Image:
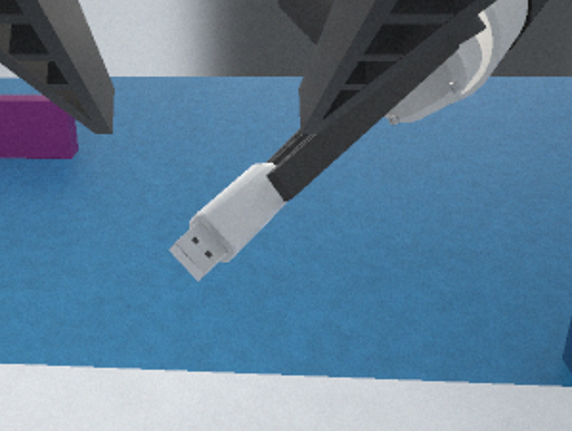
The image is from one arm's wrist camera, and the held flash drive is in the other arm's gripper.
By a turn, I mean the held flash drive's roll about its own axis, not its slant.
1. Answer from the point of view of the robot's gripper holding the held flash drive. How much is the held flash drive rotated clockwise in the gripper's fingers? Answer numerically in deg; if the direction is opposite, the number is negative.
12.4
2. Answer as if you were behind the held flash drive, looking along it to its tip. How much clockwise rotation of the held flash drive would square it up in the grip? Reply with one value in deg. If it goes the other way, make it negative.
-12.4
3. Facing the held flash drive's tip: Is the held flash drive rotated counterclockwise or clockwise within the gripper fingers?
counterclockwise
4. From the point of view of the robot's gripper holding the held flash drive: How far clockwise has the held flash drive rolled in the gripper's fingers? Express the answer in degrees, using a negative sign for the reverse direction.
12.4
